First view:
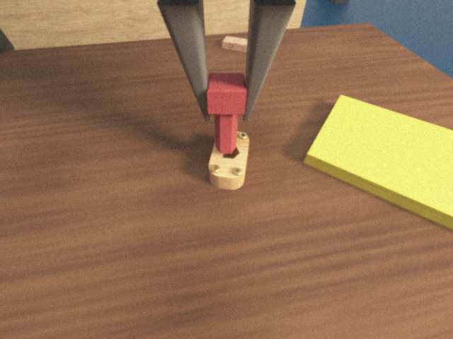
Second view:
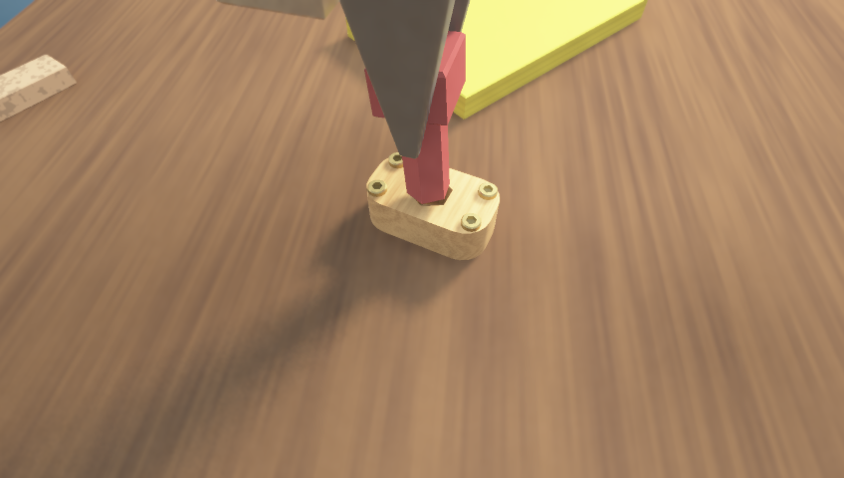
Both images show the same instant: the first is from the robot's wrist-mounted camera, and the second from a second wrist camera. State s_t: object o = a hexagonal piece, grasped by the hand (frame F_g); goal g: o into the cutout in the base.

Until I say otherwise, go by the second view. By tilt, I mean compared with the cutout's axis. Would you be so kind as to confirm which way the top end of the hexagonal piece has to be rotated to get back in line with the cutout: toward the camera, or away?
Toward
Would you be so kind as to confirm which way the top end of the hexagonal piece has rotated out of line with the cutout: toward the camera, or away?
Away
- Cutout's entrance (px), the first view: (229, 151)
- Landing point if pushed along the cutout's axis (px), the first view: (225, 151)
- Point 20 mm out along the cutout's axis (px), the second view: (431, 149)
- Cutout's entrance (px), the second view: (430, 191)
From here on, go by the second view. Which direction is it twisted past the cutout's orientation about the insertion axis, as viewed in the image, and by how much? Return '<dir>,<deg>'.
counterclockwise,9
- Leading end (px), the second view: (428, 188)
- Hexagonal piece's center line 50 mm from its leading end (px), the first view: (226, 83)
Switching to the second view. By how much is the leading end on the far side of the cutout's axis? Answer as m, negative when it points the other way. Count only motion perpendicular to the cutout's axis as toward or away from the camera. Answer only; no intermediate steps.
-0.003
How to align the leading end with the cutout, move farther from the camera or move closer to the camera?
Farther
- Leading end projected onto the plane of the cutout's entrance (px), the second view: (428, 197)
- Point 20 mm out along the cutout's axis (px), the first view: (230, 132)
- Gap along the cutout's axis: 0.005 m
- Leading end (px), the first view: (225, 147)
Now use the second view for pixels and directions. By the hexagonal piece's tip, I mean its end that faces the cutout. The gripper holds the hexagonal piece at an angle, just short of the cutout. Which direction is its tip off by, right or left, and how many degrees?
Right, 4 degrees
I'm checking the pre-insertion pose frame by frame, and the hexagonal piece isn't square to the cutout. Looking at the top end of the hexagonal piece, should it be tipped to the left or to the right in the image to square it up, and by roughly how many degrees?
To the right, about 4°
